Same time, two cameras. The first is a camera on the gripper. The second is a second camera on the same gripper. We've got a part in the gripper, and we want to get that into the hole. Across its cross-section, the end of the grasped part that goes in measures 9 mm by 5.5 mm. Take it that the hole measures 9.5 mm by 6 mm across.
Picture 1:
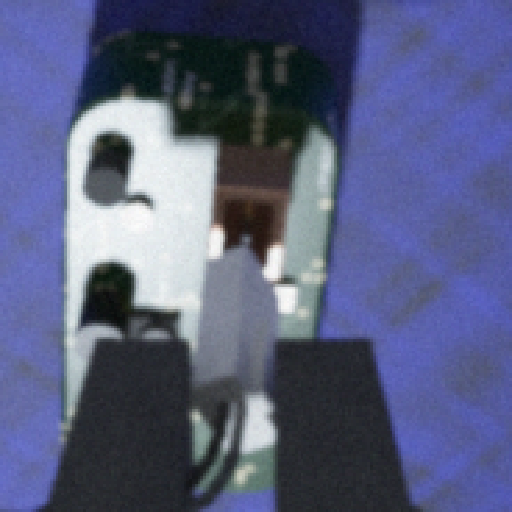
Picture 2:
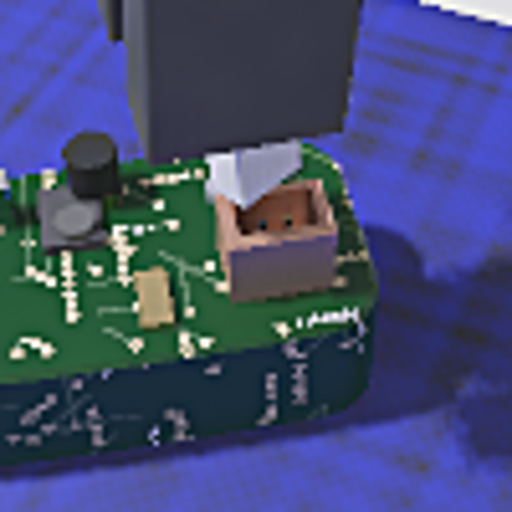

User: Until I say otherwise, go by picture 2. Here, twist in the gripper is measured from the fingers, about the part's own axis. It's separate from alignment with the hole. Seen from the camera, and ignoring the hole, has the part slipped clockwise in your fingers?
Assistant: No
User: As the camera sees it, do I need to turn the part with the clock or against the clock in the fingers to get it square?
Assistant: with
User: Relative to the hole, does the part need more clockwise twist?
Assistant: Yes.
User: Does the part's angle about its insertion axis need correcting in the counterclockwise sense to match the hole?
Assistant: No.
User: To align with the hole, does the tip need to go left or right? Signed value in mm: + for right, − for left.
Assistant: 1.9
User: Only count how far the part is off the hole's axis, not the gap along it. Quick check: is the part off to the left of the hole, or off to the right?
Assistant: It's off to the left.
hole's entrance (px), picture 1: x=247, y=235
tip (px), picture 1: x=243, y=278
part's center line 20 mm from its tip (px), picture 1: x=233, y=402
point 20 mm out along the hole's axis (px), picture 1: x=242, y=343
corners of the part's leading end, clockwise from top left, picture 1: x=203, y=258, x=246, y=242, x=283, y=298, x=240, y=313
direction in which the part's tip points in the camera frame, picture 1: [0.05, -0.56, 0.83]
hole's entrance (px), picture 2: x=275, y=211
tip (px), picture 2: x=257, y=176
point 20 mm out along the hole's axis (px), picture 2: x=272, y=77
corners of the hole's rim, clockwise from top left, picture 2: x=229, y=198, x=309, y=186, x=321, y=223, x=238, y=236
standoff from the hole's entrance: 5.9 mm
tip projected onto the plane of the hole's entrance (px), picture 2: x=258, y=213
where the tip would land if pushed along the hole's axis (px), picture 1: x=244, y=249
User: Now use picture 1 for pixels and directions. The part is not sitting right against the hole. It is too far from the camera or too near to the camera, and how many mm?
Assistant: Too far from the camera, by 1.9 mm.
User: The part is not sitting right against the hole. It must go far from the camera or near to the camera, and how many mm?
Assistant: Near to the camera, by 1.9 mm.
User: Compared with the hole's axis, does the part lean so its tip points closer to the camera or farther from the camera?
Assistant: closer
